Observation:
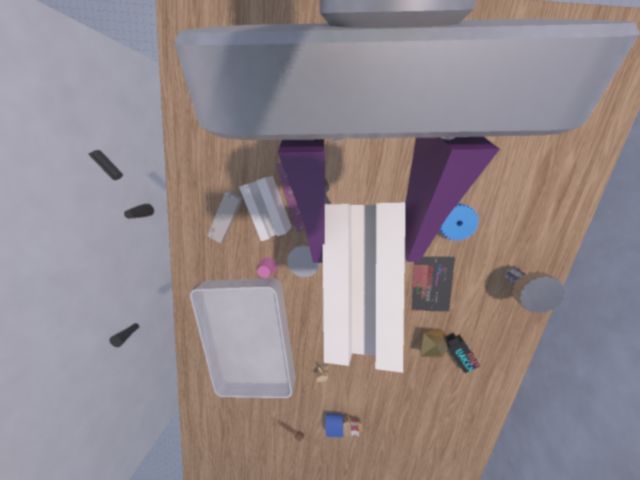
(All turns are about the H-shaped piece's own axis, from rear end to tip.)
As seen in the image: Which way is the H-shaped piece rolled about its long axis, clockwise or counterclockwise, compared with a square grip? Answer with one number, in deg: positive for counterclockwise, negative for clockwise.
-13

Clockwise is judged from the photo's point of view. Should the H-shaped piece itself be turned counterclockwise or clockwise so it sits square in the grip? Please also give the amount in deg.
Counterclockwise, 13 degrees

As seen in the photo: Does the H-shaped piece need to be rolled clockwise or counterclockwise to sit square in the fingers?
Counterclockwise
